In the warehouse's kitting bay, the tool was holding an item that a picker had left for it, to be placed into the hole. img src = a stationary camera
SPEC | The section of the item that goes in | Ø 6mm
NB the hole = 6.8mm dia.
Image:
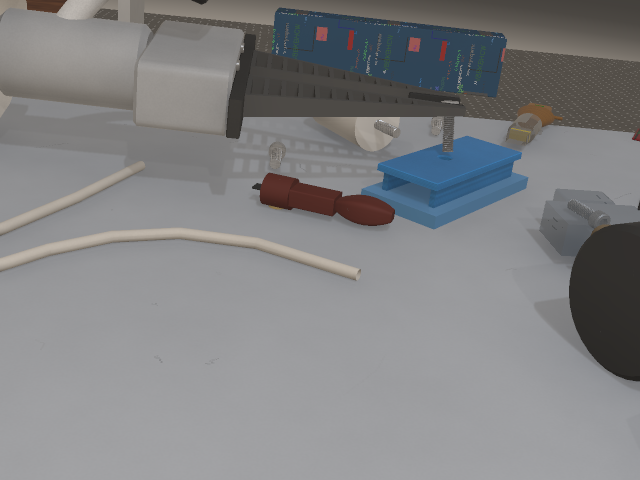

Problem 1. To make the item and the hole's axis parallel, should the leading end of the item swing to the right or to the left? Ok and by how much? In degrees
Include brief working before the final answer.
Leading end at (447, 151)
20 mm back along its center line: (449, 112)
If it were straight, that would be at (454, 113)
The difference has a component of 5.0 px to the left
At about 2.0 px/mm, that's 5.0 / 2.0 = 2.5 mm
Its back end leans asin(2.5 / 20) = 7° that way, so its leading end points to the right
So: left, 7°

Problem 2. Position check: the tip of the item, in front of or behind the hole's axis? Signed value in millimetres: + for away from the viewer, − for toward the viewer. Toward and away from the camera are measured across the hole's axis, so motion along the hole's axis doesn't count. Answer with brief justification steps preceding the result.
Leading end at (447, 151), hole at (445, 157)
Gap along the axis ≈ 2.8 mm
Pushed straight in, it lands at (446, 156)
Its miss has a component of 1.0 px away from the viewer
Scale that way ≈ 0.57 px/mm
Offset = 1.0 / 0.57 = 1.8 mm
So: +1.8

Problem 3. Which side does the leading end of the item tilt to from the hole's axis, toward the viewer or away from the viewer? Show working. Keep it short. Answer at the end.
If it were straight, the item would be seen about 73° from end-on
It's seen about 83° from end-on
Its back end leans 83 - 73 = 10° away from the viewer, so its leading end points toward the viewer
So: toward
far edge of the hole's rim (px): (445, 155)
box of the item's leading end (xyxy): [441, 150, 453, 152]
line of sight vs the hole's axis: 73°
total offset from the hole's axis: 1.8 mm
